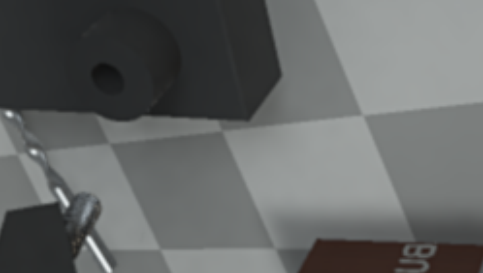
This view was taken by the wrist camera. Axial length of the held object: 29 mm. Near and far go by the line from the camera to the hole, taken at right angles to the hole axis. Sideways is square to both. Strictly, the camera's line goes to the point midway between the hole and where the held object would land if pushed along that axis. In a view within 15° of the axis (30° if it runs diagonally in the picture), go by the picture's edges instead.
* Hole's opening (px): [107, 79]
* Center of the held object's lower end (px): [86, 205]
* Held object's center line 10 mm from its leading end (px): [71, 231]
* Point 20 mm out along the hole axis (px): [56, 130]
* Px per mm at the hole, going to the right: 5.0
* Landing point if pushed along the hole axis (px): [146, 136]
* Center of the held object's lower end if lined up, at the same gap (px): [43, 143]
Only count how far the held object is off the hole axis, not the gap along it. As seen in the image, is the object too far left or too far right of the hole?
Too far right
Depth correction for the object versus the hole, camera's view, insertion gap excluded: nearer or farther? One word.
nearer
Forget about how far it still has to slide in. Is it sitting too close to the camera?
No
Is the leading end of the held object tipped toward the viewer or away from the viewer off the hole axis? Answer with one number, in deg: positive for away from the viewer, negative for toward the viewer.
+18
